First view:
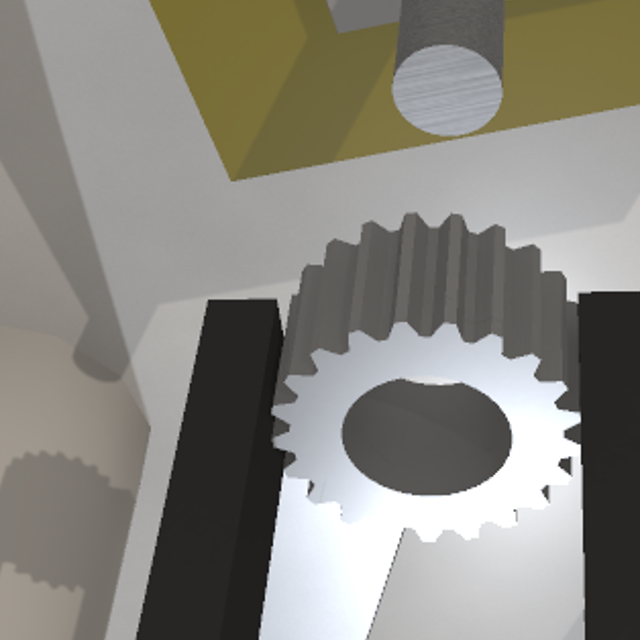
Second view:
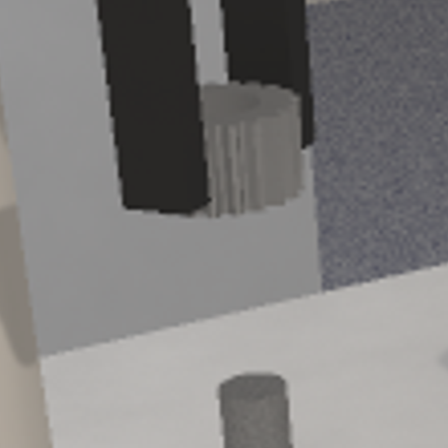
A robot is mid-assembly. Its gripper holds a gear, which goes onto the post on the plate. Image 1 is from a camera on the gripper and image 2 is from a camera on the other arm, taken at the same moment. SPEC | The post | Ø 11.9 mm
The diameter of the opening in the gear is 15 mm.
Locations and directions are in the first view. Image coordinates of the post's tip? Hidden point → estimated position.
(447, 91)
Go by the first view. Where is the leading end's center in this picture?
(435, 327)
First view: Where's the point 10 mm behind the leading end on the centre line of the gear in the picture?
(429, 400)
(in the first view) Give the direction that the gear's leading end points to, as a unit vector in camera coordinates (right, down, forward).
[0.00, -0.67, 0.74]
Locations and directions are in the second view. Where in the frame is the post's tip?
(252, 386)
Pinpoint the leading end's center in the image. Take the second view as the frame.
(221, 191)
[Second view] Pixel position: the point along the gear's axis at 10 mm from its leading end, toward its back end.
(216, 132)
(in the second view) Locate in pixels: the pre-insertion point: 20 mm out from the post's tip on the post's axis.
(241, 278)
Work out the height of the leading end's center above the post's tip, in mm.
35.4
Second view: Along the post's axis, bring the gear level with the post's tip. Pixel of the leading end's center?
(241, 385)
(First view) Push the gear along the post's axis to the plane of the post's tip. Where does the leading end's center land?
(449, 107)
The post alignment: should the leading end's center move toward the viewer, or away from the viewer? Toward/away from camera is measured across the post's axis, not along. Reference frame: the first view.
Toward
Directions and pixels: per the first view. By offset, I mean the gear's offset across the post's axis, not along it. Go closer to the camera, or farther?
Closer.
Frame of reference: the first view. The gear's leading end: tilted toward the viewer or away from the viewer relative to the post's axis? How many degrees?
1.3° away
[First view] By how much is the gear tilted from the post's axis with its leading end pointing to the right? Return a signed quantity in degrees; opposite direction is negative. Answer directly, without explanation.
0.2
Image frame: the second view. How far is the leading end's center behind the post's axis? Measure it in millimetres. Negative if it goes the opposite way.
1.0
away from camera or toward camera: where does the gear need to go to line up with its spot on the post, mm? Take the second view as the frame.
toward camera, 1.0 mm
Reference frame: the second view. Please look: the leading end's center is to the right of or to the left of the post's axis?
Left
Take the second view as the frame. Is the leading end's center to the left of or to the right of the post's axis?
Left
